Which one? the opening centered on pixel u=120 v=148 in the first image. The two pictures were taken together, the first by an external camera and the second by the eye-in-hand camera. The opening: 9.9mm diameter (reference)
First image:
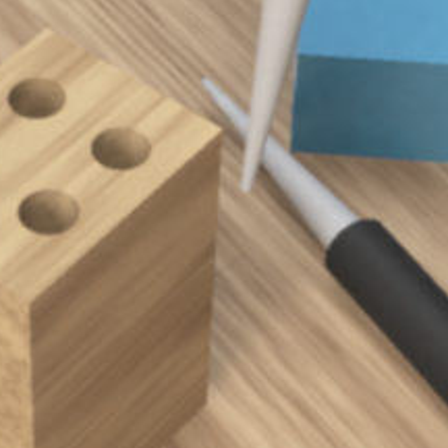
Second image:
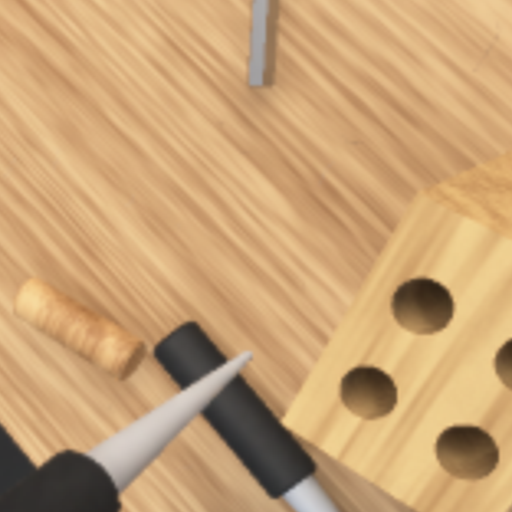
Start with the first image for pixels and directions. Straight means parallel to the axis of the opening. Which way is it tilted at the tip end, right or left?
left

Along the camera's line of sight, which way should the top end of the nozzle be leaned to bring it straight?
Toward the camera

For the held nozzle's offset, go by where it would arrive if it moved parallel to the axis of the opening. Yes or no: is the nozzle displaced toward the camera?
Yes

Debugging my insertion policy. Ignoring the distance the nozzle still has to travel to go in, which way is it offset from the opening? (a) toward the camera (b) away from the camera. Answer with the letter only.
a

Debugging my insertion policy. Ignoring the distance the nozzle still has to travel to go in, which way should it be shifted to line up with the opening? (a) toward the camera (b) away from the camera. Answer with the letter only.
b

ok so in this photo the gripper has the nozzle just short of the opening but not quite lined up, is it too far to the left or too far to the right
too far to the right

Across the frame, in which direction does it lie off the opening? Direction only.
right
